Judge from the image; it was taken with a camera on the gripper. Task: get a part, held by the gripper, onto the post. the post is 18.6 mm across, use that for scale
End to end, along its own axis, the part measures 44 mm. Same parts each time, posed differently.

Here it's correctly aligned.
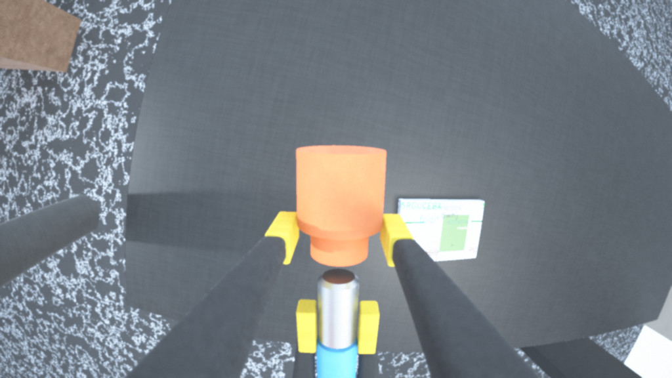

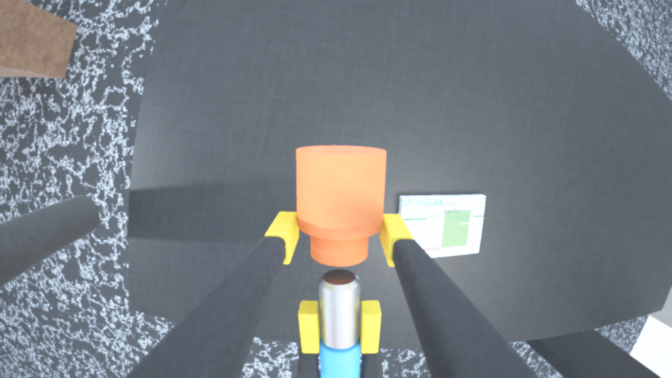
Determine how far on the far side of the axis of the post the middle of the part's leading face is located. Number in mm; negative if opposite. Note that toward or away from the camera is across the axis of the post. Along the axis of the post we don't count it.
-0.1
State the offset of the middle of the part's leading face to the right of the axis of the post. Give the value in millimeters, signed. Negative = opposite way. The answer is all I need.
0.0

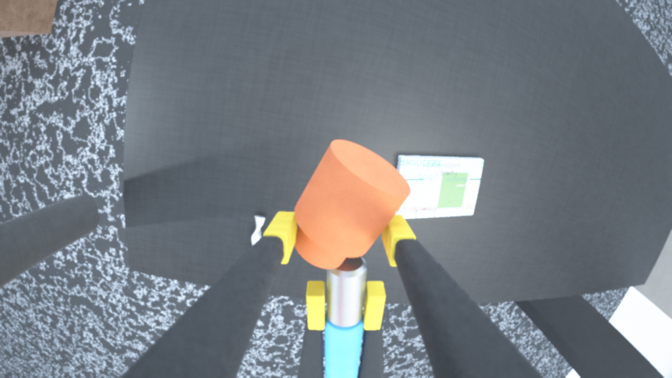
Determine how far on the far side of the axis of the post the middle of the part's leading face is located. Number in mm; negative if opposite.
-1.2
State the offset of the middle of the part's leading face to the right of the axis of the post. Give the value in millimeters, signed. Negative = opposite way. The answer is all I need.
-13.0

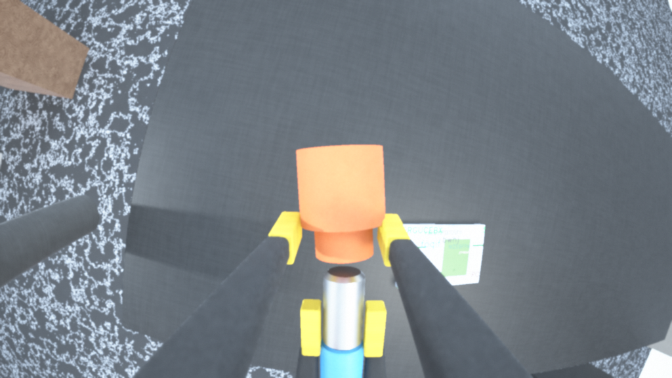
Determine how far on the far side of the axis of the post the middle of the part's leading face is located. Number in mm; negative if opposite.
-2.3
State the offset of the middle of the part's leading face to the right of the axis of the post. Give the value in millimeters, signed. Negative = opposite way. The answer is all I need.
-0.1
